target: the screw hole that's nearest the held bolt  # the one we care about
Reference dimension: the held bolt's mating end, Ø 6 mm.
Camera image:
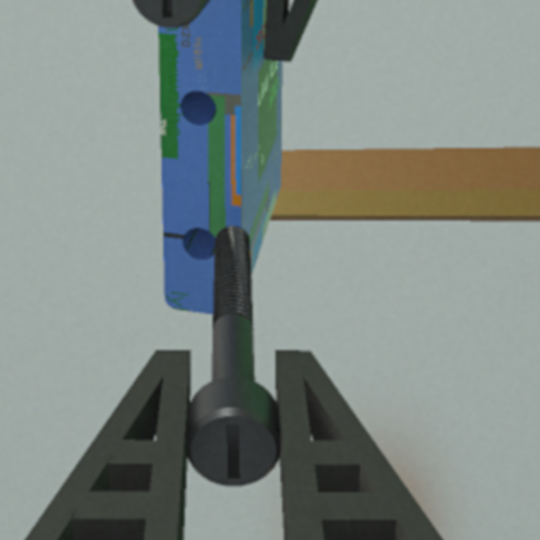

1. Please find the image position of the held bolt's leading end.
[232, 240]

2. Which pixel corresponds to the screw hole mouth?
[199, 244]

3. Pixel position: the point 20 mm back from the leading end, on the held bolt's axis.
[232, 318]

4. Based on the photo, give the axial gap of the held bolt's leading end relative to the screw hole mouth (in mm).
4.0

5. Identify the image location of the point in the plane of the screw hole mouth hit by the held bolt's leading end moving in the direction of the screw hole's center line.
[237, 228]

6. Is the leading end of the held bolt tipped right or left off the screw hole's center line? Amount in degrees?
12° left

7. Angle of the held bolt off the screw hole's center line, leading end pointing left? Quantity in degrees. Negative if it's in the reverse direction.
12

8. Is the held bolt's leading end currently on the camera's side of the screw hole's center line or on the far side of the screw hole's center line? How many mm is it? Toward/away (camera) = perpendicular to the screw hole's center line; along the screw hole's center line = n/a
5.9 mm to the camera's side

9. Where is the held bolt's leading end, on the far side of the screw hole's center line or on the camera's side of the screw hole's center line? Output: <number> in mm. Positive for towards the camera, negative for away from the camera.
5.9
